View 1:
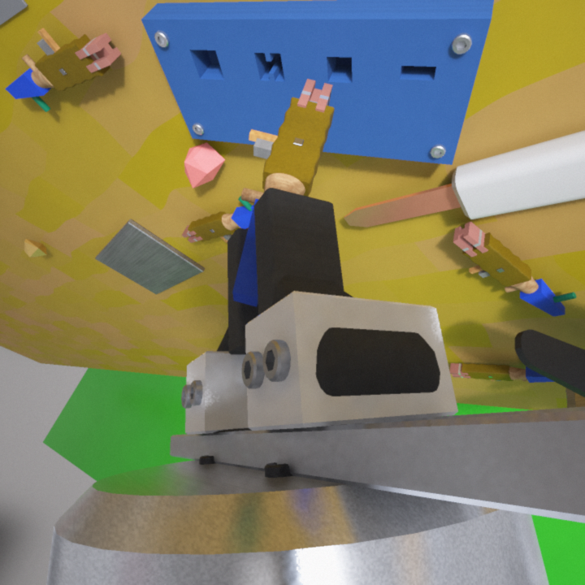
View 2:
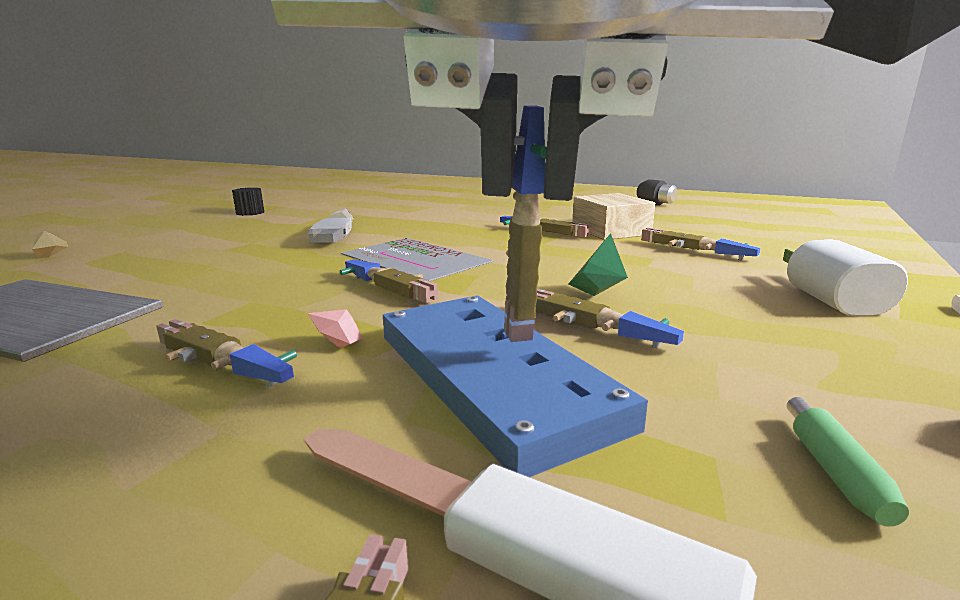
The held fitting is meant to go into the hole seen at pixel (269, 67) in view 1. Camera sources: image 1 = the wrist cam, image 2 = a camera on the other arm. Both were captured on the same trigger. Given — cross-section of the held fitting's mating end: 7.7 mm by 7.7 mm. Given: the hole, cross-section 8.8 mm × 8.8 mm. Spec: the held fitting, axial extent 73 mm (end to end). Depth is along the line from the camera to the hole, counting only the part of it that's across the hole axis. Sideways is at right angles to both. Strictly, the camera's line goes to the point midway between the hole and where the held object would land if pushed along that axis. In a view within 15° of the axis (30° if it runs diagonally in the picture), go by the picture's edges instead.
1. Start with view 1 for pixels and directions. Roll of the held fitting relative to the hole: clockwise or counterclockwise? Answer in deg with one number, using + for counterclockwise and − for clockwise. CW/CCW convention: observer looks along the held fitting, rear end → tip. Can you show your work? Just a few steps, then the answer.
Across its tip, its midline runs from [306, 90] to [330, 96]
Matched to the hole, that would run from [305, 93] to [330, 93]
So it's rolled about 14° clockwise
Answer: -14
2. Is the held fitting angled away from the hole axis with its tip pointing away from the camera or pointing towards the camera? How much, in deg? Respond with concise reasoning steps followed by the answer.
If it were straight, the held fitting would be seen about 36° from end-on
It's seen about 34° from end-on
Its rear end leans 36 - 34 = 2° towards the camera, so its tip points away from the camera
Answer: Away, 2°
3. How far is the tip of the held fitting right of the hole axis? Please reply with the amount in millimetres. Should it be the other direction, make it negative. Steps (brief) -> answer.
Tip at [318, 93], hole at [269, 67]
Gap along the axis ≈ 7.2 mm
Pushed straight in, it lands at [324, 79]
Its miss has a component of 54.4 px right
Scale that way ≈ 3.3 px/mm
Offset = 54.4 / 3.3 = 16.5 mm
Answer: +16.5
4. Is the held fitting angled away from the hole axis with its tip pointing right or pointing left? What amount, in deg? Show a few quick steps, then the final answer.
Tip at [318, 93]
50 mm back along its center line: [274, 216]
If it were straight, that would be at [259, 215]
The difference has a component of 12.8 px right
At about 4.19 px/mm, that's 12.8 / 4.19 = 3.1 mm
Its rear end leans asin(3.1 / 50) = 4° that way, so its tip points left
Answer: Left, 4°
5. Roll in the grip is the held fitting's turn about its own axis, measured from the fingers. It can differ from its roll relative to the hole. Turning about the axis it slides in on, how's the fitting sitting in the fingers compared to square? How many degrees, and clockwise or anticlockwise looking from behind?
23 degrees anticlockwise
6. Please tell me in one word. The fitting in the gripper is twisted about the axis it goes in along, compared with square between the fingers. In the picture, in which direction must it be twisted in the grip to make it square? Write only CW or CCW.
CW
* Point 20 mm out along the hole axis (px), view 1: [246, 105]
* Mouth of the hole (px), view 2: [498, 334]
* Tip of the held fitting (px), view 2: [518, 336]
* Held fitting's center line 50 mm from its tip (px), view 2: [528, 188]
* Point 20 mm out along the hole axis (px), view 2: [498, 283]
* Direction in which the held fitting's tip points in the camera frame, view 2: [-0.03, 0.91, 0.41]
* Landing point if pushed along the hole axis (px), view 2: [517, 355]
